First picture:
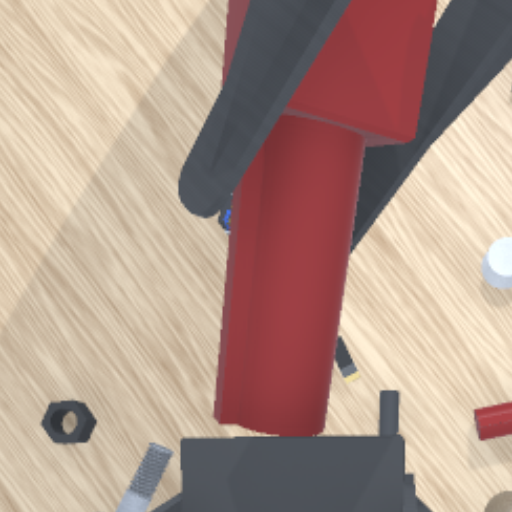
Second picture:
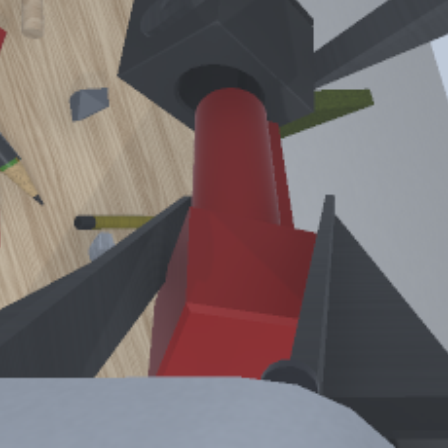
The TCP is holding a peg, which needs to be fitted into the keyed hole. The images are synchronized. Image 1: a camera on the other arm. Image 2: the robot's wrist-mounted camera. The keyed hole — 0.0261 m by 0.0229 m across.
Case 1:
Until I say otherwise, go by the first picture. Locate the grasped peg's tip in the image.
(278, 422)
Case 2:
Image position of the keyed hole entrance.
(306, 438)
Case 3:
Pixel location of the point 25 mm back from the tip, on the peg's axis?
(292, 305)
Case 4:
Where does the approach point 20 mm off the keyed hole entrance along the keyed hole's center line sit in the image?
(305, 344)
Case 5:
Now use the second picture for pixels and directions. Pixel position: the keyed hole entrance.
(220, 95)
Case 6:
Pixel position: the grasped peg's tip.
(231, 118)
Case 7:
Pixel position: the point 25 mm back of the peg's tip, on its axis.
(233, 172)
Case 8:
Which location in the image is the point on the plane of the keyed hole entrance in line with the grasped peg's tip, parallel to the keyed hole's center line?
(232, 109)
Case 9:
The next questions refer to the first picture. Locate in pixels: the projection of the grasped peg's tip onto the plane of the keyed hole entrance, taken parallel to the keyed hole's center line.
(278, 439)
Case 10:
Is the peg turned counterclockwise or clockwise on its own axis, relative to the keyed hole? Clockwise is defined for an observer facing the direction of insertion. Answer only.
Counterclockwise
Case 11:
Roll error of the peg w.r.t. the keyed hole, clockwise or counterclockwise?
Counterclockwise
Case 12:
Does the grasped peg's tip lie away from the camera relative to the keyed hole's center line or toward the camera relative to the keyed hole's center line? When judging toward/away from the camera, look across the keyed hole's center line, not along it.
Away
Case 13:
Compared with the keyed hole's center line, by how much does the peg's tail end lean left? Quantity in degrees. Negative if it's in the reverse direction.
-8
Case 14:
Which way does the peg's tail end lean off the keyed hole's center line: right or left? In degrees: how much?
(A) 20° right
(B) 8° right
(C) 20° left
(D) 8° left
B
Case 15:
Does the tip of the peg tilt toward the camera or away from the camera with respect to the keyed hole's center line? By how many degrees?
Away, 18°
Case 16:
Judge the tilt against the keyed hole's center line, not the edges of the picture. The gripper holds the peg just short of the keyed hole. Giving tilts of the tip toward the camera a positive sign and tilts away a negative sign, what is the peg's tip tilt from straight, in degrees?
-18°
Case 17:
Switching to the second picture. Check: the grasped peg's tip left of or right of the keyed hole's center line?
Right
